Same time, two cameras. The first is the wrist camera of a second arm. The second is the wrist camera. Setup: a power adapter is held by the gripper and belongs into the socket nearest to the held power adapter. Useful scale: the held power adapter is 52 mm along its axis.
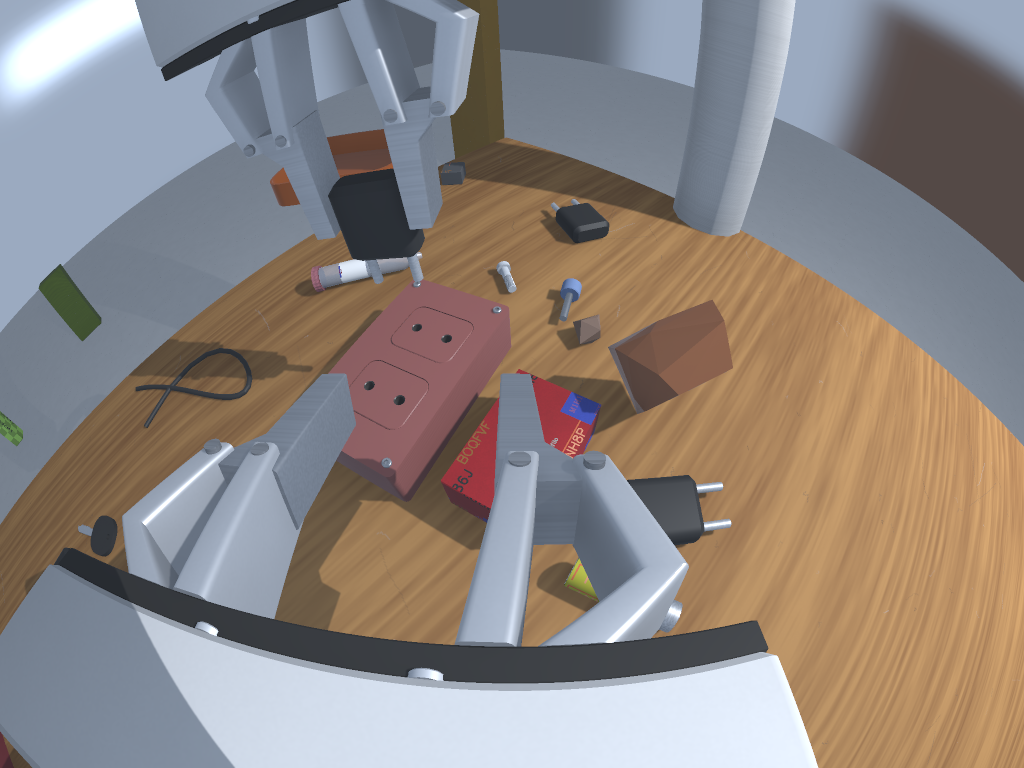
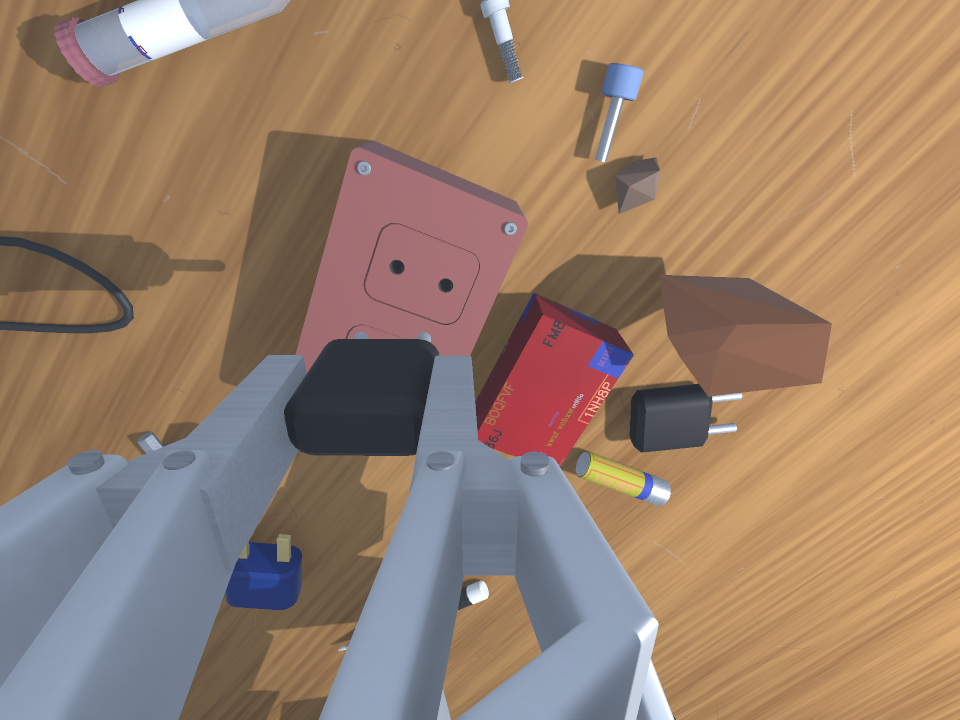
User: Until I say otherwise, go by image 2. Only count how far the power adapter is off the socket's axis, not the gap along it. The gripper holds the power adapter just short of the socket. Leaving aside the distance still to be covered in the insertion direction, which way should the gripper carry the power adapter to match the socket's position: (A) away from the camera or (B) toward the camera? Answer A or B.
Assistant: B
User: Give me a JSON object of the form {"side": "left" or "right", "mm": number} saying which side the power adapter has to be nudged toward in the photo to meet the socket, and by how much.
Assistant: {"side": "right", "mm": 4.6}
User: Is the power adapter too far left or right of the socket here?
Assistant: left
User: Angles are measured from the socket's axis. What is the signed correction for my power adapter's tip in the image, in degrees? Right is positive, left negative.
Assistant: -3°
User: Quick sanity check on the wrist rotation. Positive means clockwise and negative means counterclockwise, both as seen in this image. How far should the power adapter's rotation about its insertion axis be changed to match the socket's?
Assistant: 22°
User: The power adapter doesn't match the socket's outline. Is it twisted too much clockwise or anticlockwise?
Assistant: anticlockwise
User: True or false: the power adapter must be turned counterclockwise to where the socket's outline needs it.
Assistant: False
